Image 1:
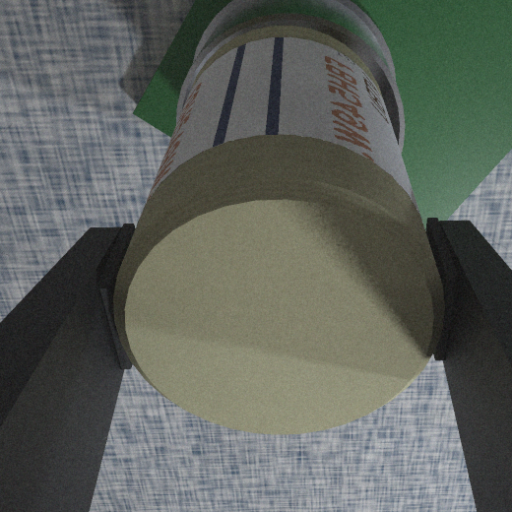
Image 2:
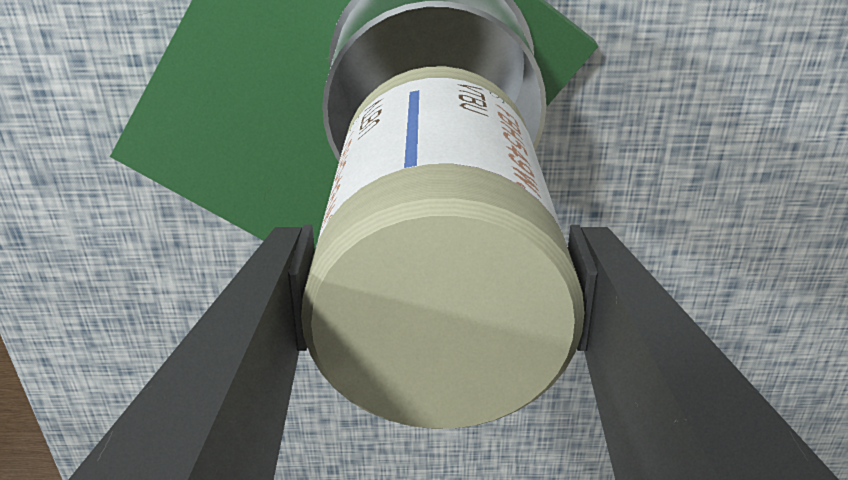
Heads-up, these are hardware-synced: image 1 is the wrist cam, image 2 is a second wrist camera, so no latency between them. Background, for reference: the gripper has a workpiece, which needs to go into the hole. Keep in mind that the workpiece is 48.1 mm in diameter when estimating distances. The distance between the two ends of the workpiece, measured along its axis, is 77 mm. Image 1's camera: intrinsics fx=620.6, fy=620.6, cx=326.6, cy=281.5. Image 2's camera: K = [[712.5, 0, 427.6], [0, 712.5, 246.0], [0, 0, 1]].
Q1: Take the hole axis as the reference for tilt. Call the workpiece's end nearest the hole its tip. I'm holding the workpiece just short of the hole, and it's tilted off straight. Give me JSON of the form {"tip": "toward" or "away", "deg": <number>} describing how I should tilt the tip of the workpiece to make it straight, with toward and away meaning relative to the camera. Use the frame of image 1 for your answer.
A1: {"tip": "away", "deg": 3}

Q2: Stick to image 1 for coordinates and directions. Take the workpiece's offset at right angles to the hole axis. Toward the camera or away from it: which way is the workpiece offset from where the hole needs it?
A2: Toward

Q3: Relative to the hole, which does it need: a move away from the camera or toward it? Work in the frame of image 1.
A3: away

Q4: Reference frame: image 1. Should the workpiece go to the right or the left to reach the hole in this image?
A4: The right

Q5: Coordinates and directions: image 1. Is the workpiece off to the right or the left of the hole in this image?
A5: The left

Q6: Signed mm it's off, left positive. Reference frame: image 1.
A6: 1.2 mm
